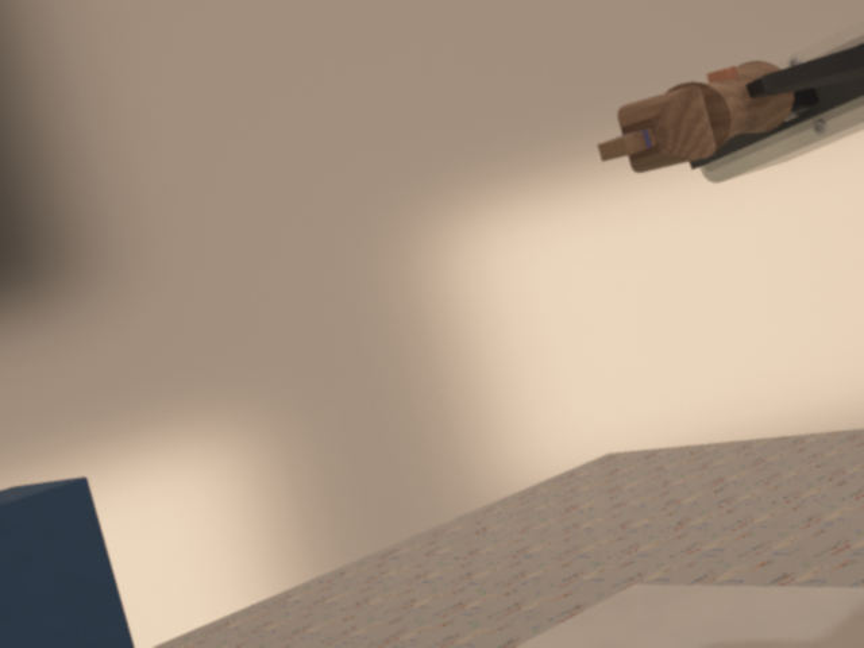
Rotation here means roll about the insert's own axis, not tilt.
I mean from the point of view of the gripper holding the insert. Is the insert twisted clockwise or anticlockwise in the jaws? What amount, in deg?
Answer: 9° anticlockwise
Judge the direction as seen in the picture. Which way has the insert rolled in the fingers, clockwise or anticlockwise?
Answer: Clockwise
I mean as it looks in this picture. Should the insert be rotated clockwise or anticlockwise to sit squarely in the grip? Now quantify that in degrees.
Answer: 9° anticlockwise
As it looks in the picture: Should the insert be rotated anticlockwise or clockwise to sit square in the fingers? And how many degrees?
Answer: 9° anticlockwise
